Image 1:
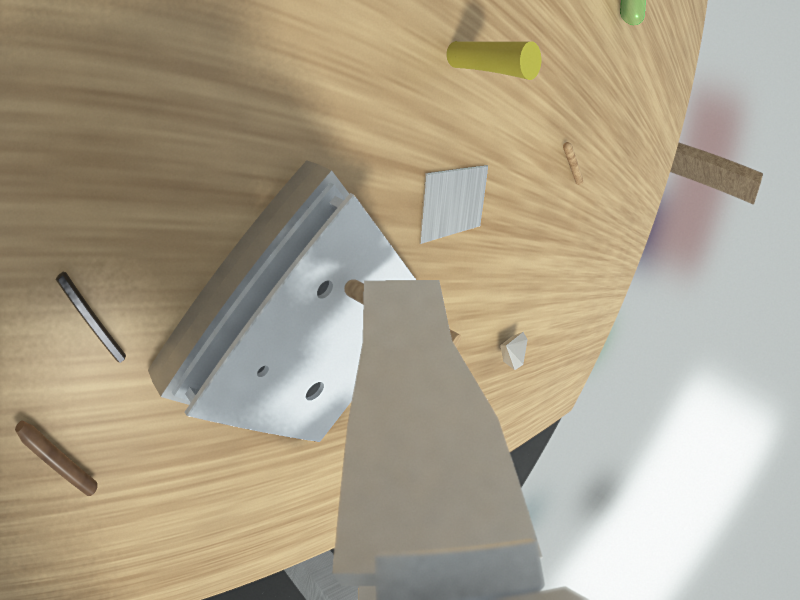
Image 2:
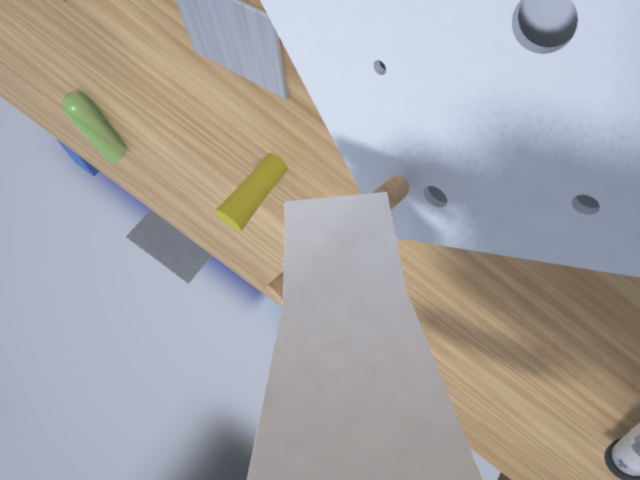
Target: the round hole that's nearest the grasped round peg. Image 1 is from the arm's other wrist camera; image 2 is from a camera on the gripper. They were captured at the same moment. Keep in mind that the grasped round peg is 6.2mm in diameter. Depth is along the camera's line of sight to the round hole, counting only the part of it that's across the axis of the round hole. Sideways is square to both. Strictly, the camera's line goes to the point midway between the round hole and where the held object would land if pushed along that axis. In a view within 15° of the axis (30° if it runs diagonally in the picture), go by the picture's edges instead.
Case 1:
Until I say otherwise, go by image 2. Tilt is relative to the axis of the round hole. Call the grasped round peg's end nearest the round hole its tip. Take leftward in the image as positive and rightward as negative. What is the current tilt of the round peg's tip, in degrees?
-4°

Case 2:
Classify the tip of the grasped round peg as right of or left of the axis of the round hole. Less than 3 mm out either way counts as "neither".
left

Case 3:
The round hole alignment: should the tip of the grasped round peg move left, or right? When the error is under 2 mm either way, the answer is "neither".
right

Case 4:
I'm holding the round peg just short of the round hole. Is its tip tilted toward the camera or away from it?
Toward the camera.

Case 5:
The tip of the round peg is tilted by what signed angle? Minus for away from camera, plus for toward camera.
+4°

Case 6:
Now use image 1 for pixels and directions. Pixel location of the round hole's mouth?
[325, 289]

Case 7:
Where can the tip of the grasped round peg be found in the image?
[346, 285]

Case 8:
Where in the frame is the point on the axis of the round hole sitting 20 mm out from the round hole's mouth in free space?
[367, 321]

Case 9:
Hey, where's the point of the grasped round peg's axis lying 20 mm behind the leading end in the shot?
[393, 310]

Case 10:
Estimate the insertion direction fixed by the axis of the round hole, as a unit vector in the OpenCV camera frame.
[-0.73, -0.48, 0.49]

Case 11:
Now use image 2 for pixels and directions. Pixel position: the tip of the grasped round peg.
[404, 180]

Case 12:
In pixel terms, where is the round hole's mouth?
[435, 196]

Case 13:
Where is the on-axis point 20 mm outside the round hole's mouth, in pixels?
[386, 250]

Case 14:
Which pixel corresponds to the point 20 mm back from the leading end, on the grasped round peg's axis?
[348, 230]

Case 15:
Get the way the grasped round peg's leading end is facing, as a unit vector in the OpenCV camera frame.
[0.72, -0.63, 0.31]

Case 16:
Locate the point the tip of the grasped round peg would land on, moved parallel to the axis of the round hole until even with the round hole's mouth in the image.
[408, 177]

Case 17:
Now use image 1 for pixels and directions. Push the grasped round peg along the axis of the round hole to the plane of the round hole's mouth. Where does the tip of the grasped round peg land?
[344, 282]
